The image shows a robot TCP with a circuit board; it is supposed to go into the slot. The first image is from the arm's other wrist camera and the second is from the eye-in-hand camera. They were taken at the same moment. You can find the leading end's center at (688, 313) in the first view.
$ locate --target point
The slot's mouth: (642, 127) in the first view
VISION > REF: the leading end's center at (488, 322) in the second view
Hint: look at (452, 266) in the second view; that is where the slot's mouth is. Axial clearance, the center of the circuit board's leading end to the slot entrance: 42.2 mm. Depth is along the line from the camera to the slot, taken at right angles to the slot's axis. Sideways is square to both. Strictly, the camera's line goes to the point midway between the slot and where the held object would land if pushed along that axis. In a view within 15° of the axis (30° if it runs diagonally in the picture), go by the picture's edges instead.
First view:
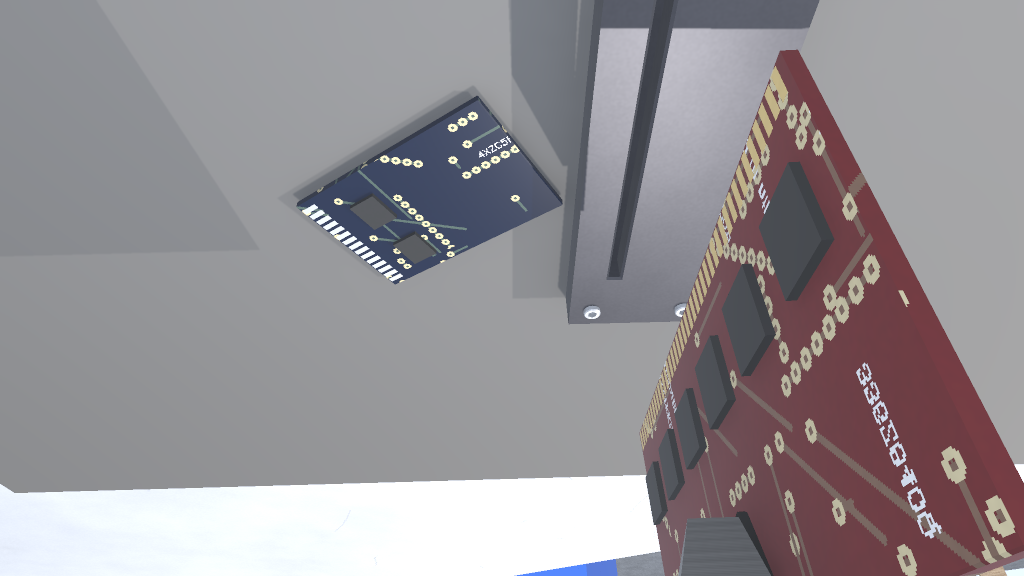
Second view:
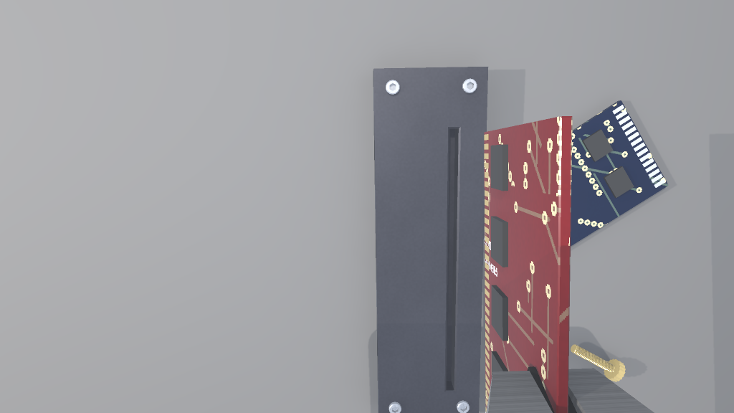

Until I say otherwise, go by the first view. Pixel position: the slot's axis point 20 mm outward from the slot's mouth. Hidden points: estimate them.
(661, 202)
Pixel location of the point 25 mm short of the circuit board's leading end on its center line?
(732, 489)
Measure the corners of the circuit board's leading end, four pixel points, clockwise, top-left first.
(772, 68), (789, 67), (648, 427), (640, 427)
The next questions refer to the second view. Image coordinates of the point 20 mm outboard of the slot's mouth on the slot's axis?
(466, 288)
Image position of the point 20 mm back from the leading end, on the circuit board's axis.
(514, 361)
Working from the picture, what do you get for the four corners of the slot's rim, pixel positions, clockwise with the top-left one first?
(449, 131), (458, 131), (454, 388), (446, 388)
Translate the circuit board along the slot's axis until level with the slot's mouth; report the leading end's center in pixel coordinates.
(452, 265)
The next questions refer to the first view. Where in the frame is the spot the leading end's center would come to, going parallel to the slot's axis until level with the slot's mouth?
(641, 128)
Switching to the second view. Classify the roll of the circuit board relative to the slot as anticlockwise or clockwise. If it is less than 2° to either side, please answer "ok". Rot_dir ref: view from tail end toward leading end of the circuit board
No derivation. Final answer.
ok
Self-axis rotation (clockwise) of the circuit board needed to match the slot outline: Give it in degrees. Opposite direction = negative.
+1
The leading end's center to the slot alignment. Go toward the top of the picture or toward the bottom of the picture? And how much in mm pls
down, 0.4 mm
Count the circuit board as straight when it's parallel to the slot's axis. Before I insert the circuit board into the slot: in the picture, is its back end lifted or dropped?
Lifted
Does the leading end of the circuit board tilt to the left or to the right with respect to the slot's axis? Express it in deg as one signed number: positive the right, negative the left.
+2
